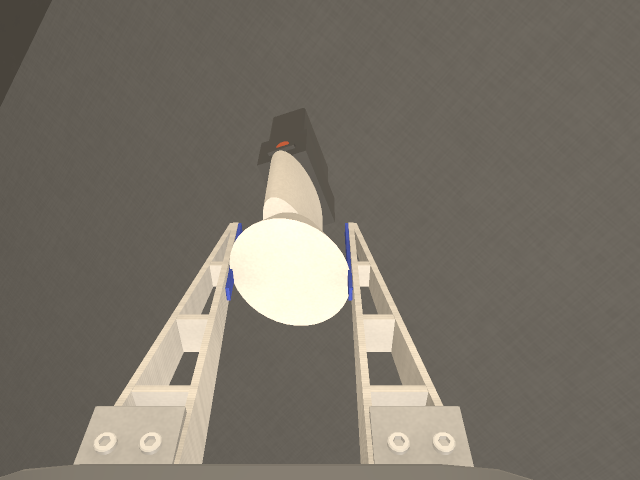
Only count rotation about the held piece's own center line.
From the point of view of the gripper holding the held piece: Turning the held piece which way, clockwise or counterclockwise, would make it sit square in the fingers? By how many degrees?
clockwise, 19°
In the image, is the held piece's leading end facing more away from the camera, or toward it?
away
